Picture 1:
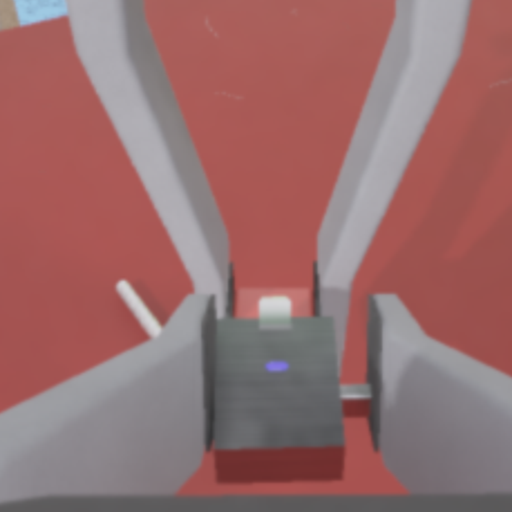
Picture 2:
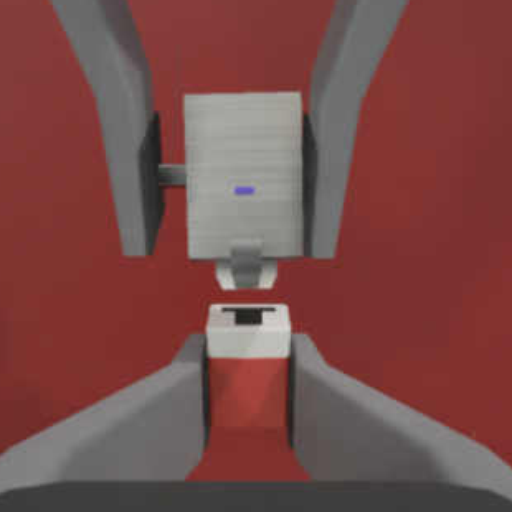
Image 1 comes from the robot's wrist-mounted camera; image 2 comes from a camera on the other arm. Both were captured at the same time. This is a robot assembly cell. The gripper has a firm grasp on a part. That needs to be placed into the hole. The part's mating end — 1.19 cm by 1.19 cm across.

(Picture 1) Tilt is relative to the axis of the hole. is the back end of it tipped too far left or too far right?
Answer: right

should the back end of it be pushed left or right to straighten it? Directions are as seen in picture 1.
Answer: left

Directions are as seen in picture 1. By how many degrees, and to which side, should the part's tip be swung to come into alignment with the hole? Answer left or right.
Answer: 2 degrees, right

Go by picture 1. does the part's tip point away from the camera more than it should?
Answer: no

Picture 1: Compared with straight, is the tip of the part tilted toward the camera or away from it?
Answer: The tip is tilted 19° toward the camera.

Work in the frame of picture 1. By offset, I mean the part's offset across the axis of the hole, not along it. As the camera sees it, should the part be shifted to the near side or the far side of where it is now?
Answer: the far side

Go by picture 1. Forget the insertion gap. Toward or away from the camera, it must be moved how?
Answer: Away from the camera

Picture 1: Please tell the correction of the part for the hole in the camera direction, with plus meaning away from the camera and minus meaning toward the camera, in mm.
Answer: +20.3 mm
